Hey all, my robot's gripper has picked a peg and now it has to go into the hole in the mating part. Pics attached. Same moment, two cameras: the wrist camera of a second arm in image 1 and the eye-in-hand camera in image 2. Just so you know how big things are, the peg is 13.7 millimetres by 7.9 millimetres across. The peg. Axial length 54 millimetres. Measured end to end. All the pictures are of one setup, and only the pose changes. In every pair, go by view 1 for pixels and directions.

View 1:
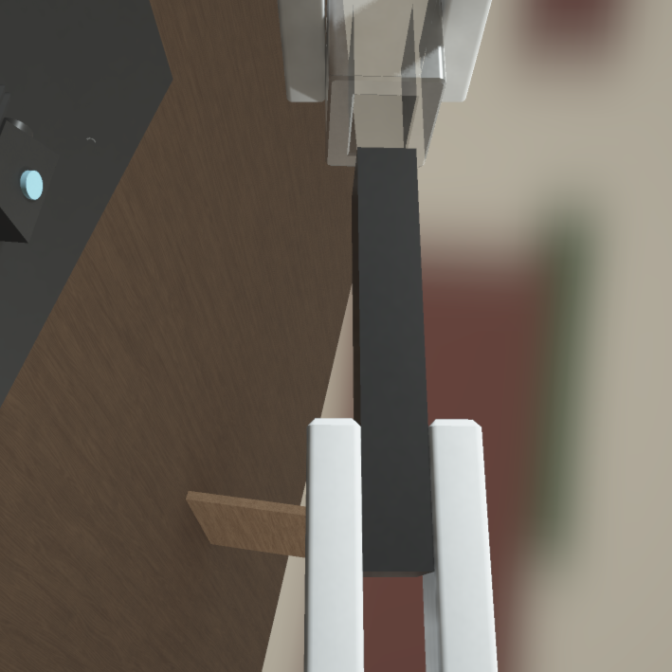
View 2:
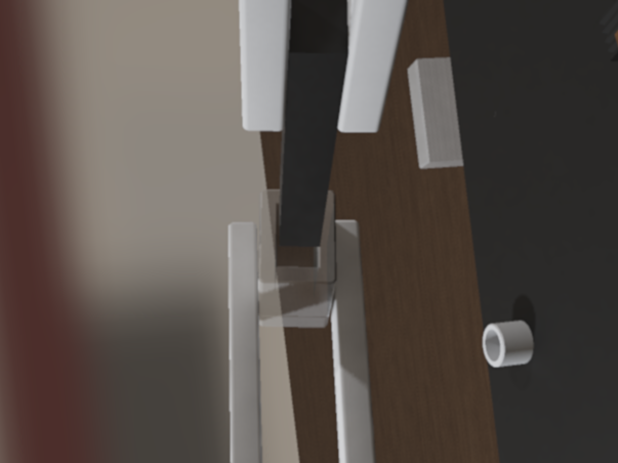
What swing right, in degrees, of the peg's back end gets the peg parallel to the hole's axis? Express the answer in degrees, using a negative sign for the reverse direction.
0.0
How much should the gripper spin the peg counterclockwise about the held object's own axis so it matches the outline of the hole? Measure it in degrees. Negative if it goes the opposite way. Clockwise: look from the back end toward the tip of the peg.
0.0
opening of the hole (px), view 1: (380, 127)
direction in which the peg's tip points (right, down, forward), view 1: [0.00, -0.94, 0.34]
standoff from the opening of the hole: 8 mm

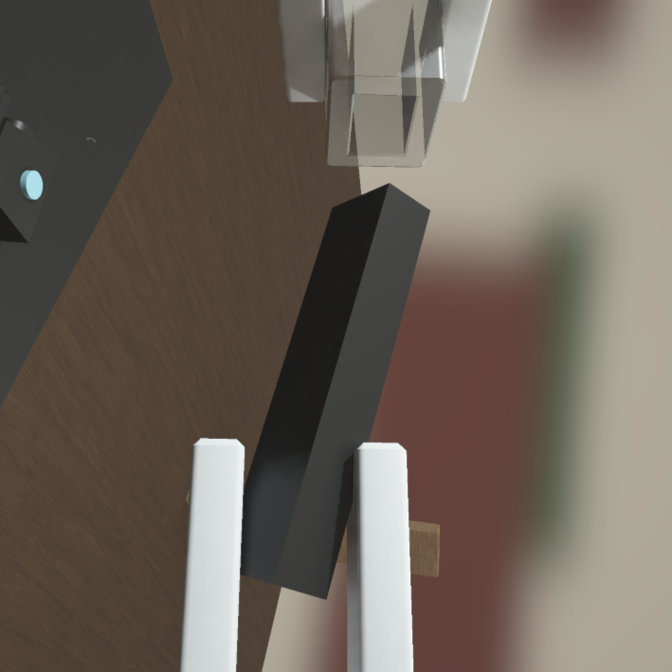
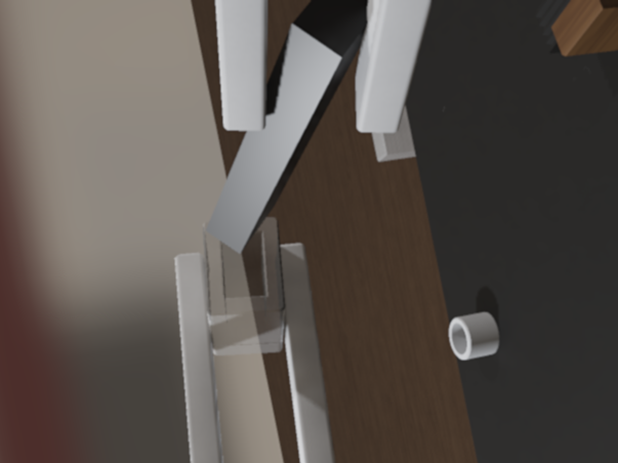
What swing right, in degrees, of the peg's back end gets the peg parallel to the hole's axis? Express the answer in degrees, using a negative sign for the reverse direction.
15.6
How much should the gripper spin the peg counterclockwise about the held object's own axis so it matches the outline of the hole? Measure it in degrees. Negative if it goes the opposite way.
34.5
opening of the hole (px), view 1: (380, 127)
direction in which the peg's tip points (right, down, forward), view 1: [0.27, -0.91, 0.32]
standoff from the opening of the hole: 11 mm
